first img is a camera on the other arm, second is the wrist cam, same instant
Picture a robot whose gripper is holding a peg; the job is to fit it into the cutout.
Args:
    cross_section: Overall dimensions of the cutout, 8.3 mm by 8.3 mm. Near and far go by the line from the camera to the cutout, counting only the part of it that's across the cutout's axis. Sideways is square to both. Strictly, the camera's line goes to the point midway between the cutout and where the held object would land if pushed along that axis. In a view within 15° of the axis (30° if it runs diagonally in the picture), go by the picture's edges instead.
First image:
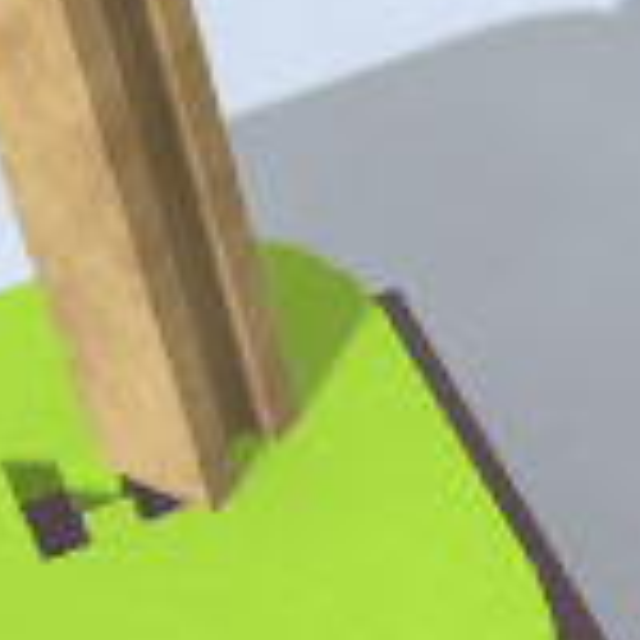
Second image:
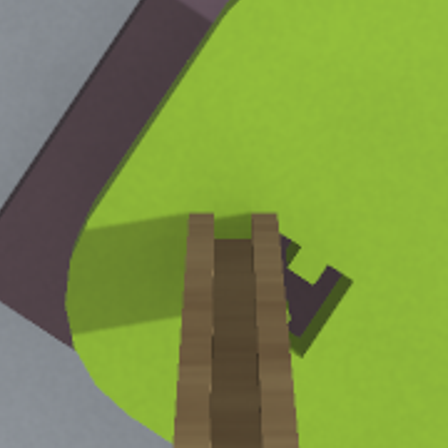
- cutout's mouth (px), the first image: [94, 481]
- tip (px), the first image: [199, 440]
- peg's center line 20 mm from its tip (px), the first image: [120, 173]
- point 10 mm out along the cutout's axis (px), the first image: [51, 354]
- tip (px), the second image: [233, 257]
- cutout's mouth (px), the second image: [288, 294]
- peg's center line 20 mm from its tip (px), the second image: [234, 366]
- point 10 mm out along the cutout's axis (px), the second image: [293, 347]
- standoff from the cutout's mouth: 0.2 mm
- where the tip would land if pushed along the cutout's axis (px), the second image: [233, 256]
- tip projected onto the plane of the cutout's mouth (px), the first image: [200, 442]

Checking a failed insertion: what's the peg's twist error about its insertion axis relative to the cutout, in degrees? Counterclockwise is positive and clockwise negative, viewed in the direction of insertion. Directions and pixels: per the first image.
34°

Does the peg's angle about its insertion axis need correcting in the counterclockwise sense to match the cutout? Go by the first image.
No.

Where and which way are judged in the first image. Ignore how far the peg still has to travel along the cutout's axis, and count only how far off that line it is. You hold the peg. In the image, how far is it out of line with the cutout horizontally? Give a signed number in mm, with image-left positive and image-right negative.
-6.0 mm

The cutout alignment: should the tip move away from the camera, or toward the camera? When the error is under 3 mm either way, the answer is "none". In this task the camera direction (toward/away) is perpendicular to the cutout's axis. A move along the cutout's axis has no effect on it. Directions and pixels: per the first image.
none

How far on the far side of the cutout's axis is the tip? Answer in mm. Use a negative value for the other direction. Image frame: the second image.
-3.7

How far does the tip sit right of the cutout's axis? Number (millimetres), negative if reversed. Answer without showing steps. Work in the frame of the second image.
-4.7

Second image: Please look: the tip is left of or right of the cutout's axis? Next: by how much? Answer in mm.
4.7 mm left
